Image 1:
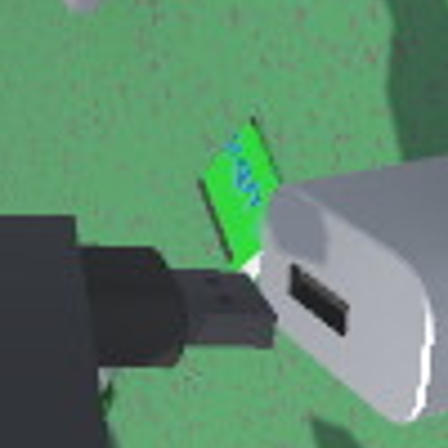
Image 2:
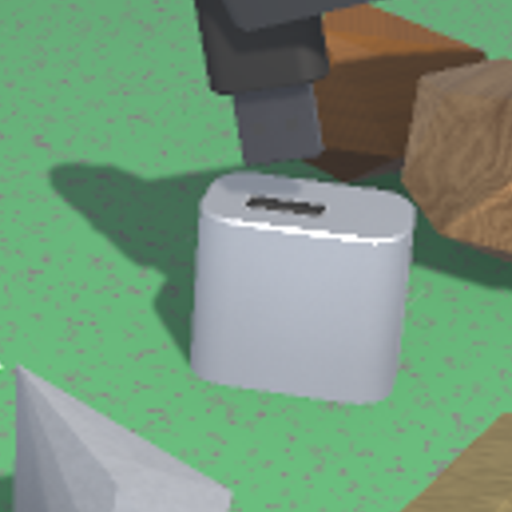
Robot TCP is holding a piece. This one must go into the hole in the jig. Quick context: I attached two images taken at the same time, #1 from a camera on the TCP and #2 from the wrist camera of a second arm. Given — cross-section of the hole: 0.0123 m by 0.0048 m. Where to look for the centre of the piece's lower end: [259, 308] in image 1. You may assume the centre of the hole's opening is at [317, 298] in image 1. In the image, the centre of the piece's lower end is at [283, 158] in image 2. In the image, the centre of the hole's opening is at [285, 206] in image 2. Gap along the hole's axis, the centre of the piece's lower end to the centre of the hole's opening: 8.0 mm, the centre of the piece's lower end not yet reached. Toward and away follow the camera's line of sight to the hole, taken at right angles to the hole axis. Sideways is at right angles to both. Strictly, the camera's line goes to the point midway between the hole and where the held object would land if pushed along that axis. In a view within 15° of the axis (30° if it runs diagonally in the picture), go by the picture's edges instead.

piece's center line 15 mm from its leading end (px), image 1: [142, 305]
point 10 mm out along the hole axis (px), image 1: [250, 314]
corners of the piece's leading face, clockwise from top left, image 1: [247, 270], [279, 314], [273, 349], [241, 302]
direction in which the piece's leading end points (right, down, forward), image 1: [0.97, 0.10, 0.24]
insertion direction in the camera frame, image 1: [0.89, -0.06, 0.46]
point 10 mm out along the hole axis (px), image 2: [290, 147]
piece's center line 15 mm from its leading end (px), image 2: [267, 64]
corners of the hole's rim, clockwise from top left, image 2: [250, 195], [326, 205], [322, 217], [244, 206]
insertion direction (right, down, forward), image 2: [-0.09, 0.92, 0.38]
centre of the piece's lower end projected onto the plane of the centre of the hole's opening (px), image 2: [280, 205]
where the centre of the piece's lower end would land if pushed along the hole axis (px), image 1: [312, 296]
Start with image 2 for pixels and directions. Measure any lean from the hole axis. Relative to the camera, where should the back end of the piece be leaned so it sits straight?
Toward the camera
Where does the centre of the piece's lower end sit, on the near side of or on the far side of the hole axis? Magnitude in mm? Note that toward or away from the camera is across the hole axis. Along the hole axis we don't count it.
0.0 mm
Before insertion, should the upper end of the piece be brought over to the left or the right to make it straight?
right
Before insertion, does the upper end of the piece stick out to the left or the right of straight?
left
